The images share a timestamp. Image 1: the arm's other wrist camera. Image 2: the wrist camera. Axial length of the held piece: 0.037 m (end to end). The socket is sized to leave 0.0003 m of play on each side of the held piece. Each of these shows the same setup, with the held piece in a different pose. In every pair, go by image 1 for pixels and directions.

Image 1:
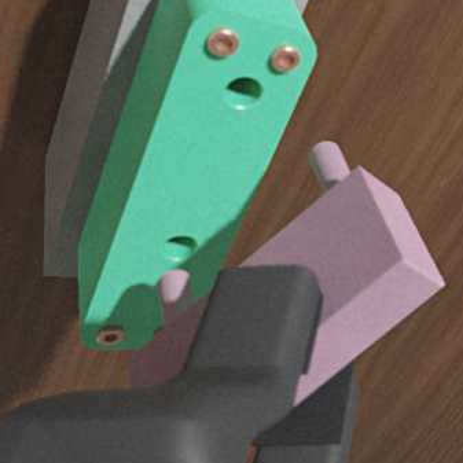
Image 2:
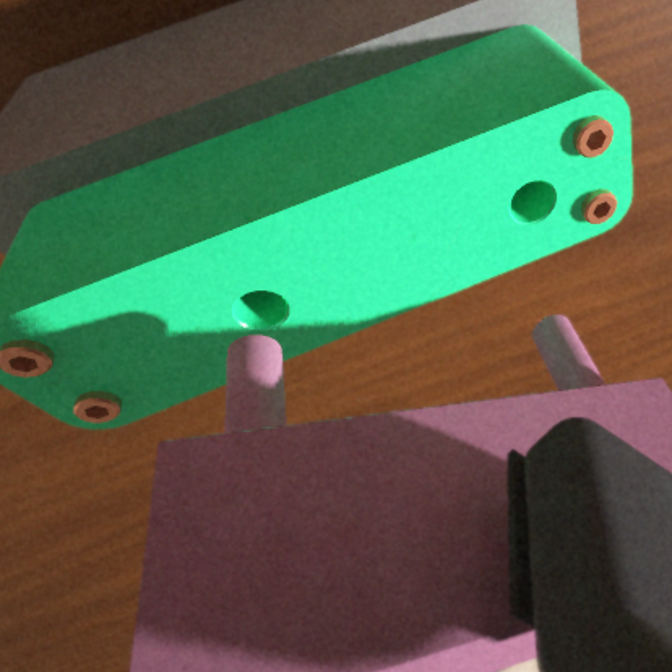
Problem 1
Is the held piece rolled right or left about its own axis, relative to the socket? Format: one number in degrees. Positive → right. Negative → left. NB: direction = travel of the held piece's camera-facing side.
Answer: +26

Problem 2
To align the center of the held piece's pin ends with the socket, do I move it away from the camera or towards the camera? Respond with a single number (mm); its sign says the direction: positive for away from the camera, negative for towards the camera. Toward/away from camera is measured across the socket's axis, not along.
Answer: -4.4

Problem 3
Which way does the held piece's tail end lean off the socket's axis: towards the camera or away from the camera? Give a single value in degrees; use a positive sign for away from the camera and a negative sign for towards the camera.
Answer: +1

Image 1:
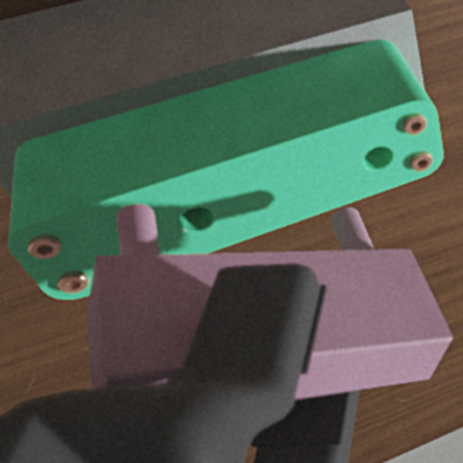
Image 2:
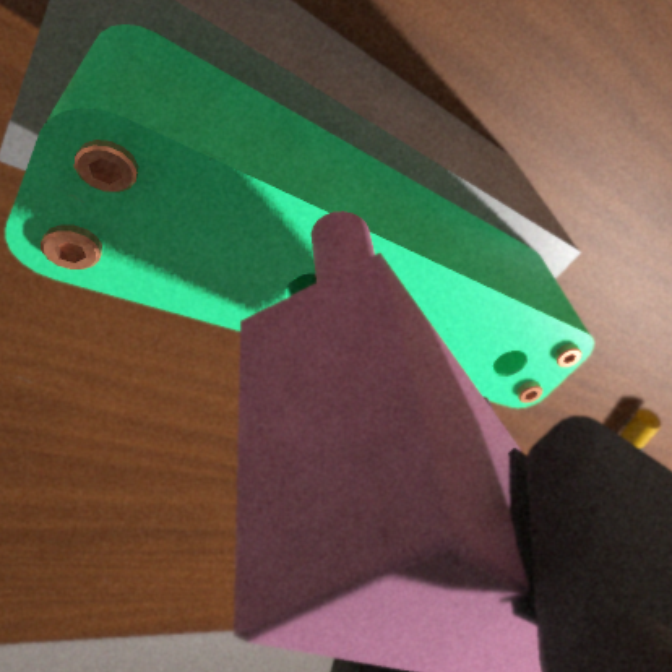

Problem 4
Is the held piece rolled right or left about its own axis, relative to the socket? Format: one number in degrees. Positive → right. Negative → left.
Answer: +29

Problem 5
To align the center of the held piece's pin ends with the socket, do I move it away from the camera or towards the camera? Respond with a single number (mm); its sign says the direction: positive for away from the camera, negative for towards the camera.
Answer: +6.1

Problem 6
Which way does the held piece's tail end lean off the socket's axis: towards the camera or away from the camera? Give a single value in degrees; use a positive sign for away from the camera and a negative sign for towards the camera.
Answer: +2

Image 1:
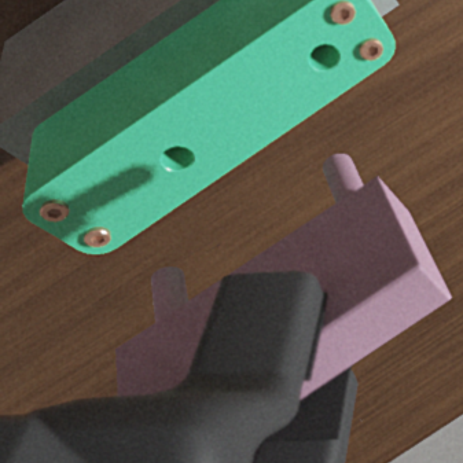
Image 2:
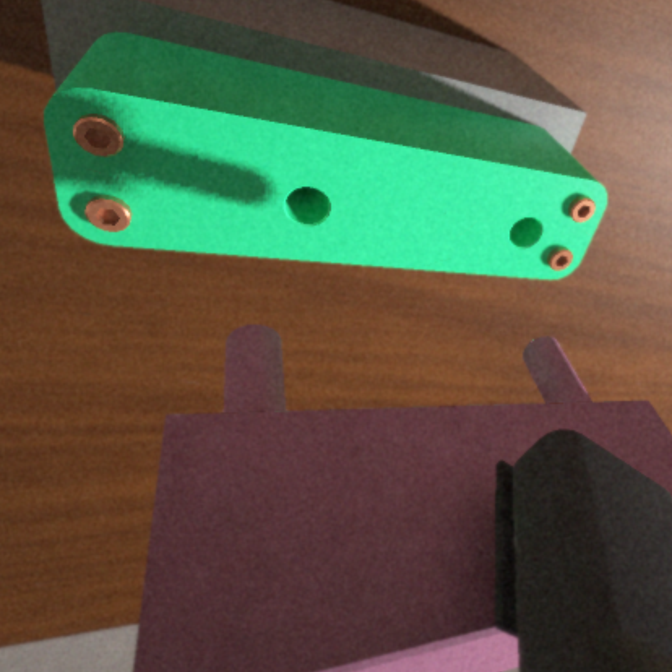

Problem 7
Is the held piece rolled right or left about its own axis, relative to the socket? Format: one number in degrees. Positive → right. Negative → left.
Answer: +2

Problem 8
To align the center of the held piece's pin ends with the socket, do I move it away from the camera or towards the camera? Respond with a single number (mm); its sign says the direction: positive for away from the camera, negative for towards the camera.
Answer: -6.7

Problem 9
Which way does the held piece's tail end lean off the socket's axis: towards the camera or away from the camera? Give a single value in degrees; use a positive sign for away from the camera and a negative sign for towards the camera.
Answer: +1

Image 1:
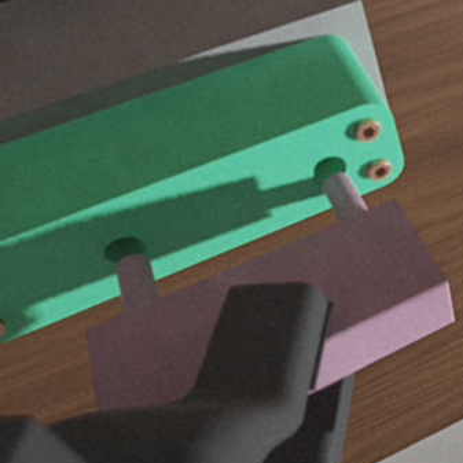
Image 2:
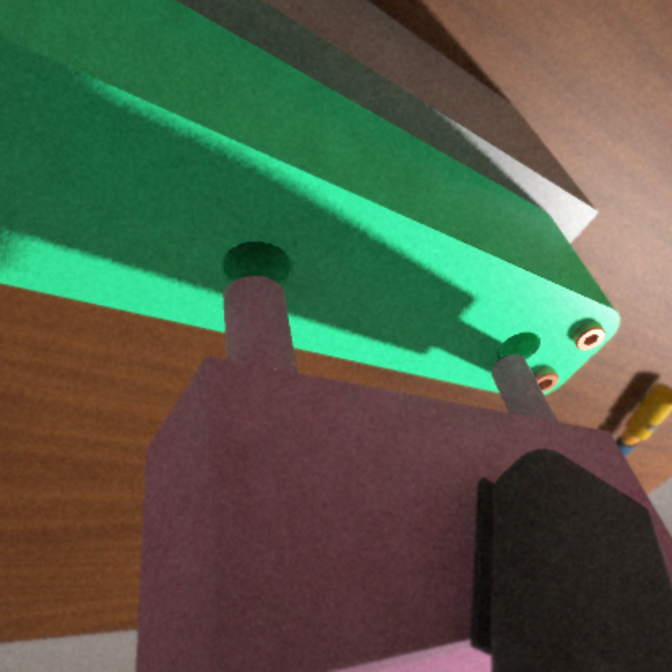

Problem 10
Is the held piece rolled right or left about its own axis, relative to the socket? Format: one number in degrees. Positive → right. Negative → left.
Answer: +2

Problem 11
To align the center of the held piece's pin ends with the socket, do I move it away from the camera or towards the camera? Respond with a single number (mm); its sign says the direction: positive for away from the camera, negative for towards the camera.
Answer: -2.6

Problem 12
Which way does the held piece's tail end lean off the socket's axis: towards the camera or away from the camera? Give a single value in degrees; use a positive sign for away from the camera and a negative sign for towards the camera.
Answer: -1
